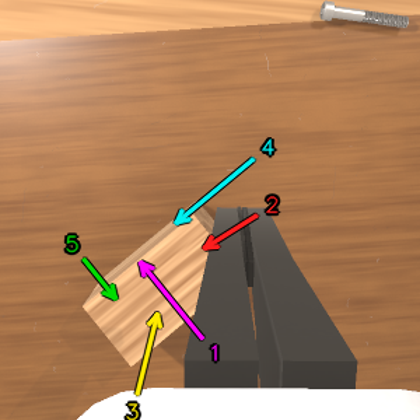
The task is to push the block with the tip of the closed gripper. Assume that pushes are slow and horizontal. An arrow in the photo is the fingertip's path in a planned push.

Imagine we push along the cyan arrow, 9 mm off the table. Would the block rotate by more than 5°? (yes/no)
yes
